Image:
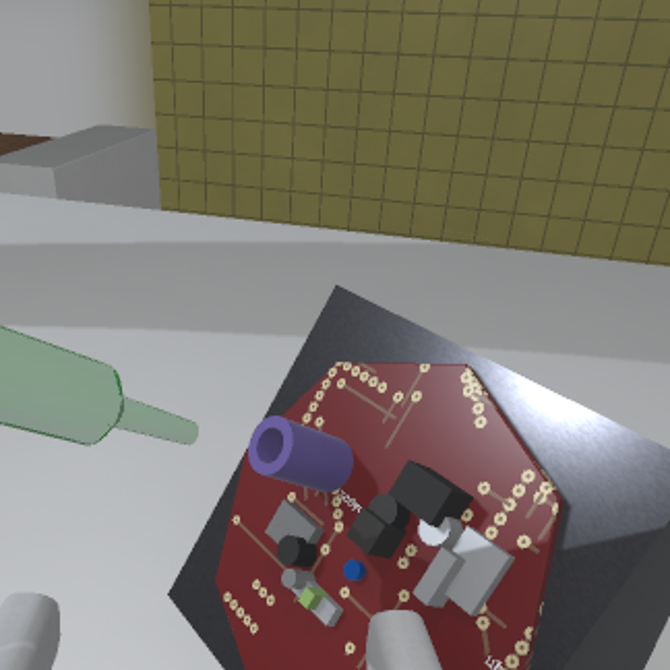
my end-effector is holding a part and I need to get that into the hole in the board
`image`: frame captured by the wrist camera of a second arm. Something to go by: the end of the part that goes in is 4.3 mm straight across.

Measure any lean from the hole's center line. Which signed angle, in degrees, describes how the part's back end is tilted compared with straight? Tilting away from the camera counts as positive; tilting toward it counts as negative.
-6°
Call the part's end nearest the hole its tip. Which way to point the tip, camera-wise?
Toward the camera.
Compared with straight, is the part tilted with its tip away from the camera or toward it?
It's tilted with its tip away from the camera.
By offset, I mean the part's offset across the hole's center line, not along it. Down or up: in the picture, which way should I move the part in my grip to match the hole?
up
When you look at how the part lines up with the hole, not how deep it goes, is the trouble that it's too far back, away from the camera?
Yes
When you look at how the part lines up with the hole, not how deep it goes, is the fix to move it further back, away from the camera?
No
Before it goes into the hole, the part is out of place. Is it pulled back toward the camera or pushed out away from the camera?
Pushed out
